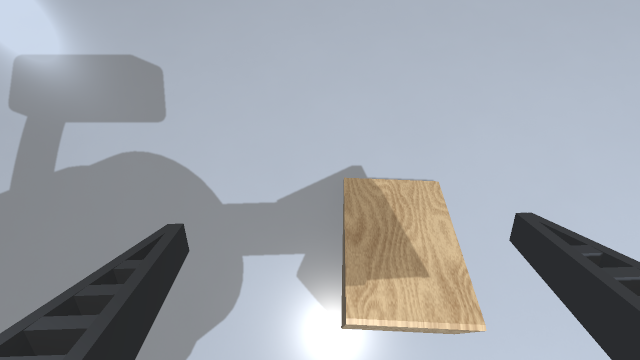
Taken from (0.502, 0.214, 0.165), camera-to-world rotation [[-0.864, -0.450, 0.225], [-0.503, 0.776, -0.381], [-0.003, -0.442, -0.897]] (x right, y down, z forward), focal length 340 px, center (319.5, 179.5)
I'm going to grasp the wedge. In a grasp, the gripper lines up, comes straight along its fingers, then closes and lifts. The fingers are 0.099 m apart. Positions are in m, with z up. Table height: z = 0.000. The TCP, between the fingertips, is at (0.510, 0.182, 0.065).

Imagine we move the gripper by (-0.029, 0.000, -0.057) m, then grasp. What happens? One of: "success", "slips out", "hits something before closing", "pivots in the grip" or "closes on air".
success
